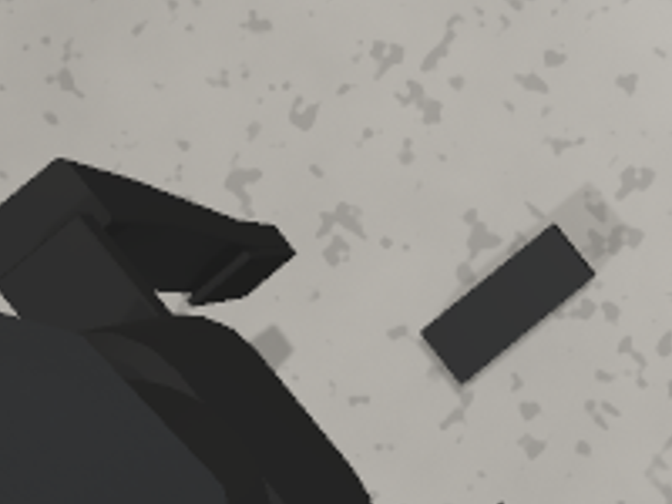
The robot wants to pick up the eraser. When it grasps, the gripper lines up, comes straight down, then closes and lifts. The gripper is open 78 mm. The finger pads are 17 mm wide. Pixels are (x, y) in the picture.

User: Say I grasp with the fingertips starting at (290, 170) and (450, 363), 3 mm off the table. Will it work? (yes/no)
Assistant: no
